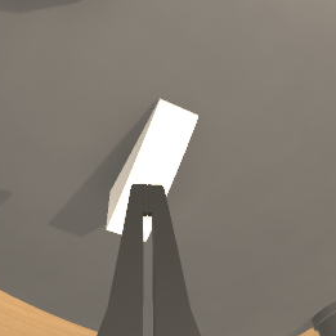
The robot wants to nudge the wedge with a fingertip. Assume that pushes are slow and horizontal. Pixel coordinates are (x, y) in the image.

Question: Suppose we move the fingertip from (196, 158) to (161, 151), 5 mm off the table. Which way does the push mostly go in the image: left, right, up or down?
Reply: left

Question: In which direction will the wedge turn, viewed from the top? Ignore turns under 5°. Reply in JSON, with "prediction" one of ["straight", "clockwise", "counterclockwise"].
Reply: {"prediction": "counterclockwise"}
